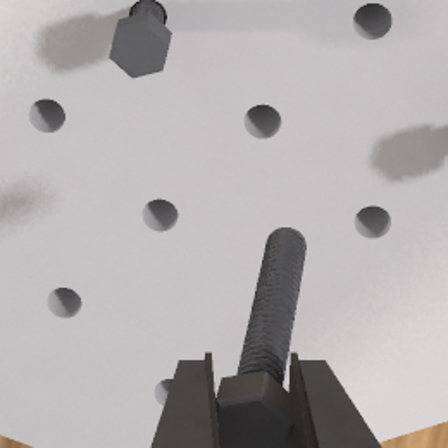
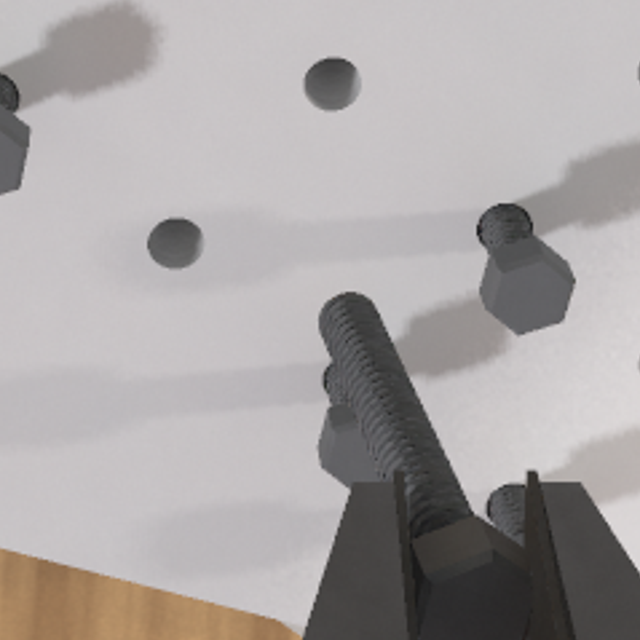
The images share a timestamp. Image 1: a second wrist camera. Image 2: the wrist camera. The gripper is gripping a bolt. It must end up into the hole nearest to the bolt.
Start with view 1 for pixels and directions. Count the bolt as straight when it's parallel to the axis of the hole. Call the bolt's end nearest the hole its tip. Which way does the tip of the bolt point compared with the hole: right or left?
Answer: Right

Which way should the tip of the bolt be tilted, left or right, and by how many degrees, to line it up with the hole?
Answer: Left, 6 degrees

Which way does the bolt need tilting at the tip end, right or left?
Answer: Left

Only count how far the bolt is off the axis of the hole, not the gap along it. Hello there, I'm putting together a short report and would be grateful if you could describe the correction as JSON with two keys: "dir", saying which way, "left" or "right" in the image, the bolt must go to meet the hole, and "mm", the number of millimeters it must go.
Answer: {"dir": "left", "mm": 3.1}

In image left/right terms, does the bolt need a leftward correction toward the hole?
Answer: Yes

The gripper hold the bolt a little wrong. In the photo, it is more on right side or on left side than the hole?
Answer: Right side

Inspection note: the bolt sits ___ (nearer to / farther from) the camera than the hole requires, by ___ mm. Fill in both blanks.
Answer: Nearer to, 2.1 mm

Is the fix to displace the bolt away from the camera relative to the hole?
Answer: Yes

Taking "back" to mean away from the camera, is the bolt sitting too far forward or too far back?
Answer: too far forward
